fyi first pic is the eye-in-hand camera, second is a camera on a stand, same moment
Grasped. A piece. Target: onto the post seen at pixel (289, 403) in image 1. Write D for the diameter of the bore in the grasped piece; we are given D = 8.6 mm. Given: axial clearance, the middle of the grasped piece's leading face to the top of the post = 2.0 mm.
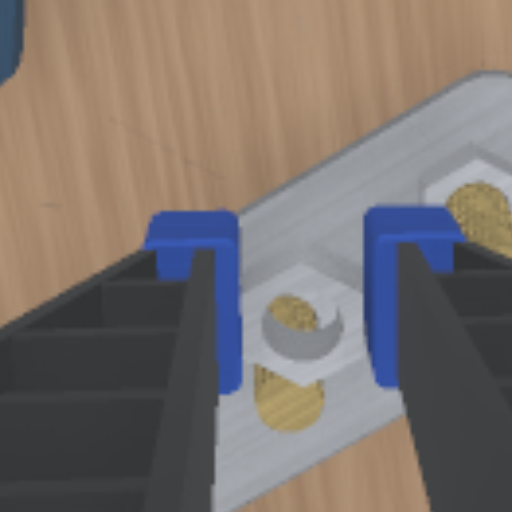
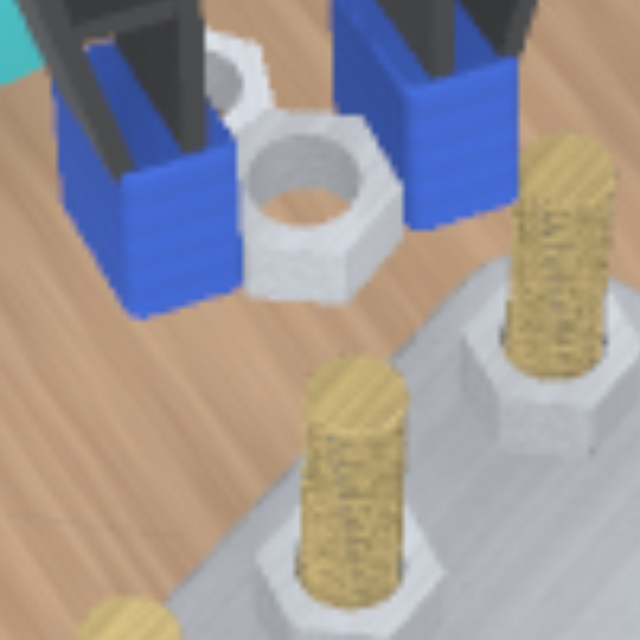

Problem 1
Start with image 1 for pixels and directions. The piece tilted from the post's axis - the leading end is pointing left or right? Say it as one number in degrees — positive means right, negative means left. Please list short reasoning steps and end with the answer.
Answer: Leading end at [305, 296]
10 mm back along its center line: [301, 340]
If it were straight, that would be at [308, 335]
The difference has a component of 8.0 px left
At about 9.73 px/mm, that's 8.0 / 9.73 = 0.8 mm
Its rear end leans asin(0.8 / 10) = 5° that way, so its leading end points right
=> 5

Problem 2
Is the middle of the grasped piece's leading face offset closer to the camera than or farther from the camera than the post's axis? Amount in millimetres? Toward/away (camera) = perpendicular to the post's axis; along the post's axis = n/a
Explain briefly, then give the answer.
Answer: Image 1: leading end at [305, 296], post at [289, 403]
Image 2: leading end at [306, 233], post at [356, 392]
Let g be the gap along the axis, d the offset away from image 1's camera, and s the offset to the right in image 1
s ≈ 2.6 mm
In image 1 it looks -11.5 mm out along the axis: 0.47 g + 0.88 d - 0.01 s = -11.5
In image 2 it looks 11.8 mm out along the axis: 0.63 g - 0.68 d + 0.36 s = 11.8
Solving: g = 2.0 mm, d = -14.1 mm
=> Closer, 14.1 mm
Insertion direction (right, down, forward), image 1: [-0.07, -0.36, 0.93]
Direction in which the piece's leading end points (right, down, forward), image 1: [0.01, -0.42, 0.91]
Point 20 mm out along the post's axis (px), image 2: [364, 215]
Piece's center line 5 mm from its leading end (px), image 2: [304, 194]
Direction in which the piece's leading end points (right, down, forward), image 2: [0.01, 0.68, 0.73]
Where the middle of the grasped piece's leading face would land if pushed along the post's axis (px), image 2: [306, 251]
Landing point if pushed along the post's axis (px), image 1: [304, 288]

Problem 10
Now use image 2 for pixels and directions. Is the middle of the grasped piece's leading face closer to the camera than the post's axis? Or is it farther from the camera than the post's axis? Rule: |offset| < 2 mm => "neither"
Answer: Farther

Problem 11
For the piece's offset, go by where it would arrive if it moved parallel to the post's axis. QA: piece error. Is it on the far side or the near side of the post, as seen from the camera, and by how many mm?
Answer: Far side, 13.6 mm
